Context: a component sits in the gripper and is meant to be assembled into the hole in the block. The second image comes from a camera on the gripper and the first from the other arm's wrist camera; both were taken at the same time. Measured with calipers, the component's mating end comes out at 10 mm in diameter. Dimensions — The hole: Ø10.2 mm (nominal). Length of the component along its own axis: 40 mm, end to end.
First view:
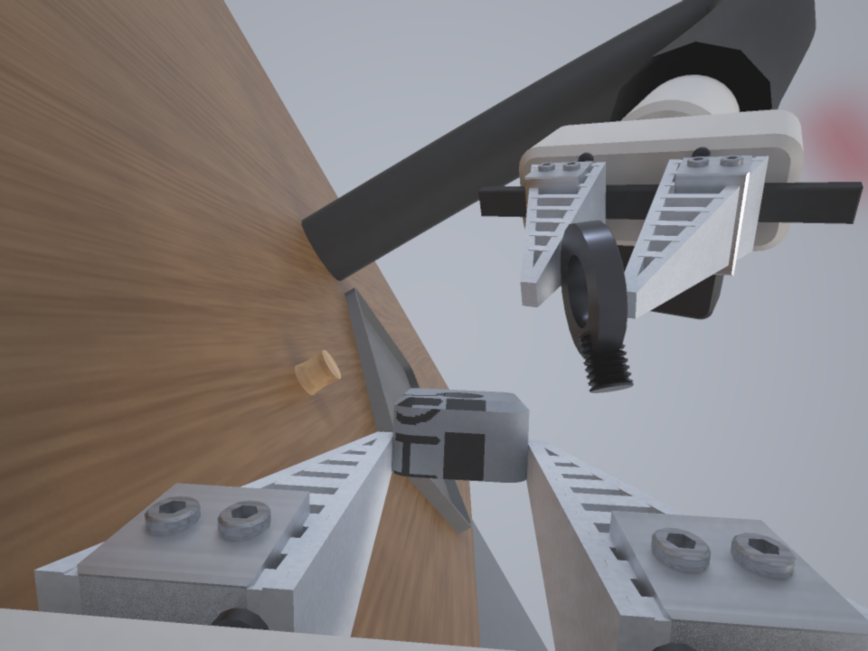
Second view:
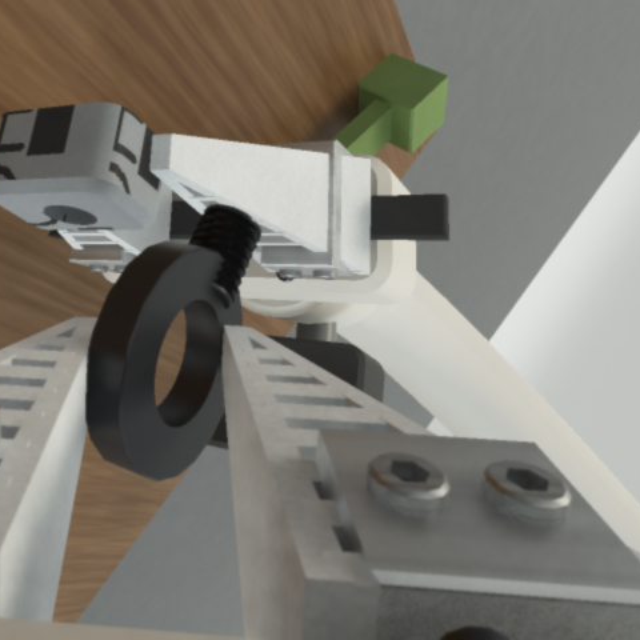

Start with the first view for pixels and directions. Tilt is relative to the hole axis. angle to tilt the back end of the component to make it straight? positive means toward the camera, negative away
+13°

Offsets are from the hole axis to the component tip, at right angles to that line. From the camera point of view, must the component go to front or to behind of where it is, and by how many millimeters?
To front, 7.8 mm

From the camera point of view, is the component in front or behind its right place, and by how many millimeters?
Behind, 7.8 mm

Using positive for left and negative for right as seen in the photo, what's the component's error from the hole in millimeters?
-32.8 mm

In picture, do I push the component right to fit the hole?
No

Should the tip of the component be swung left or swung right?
It should be swung left.

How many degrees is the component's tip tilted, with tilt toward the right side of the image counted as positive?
12°
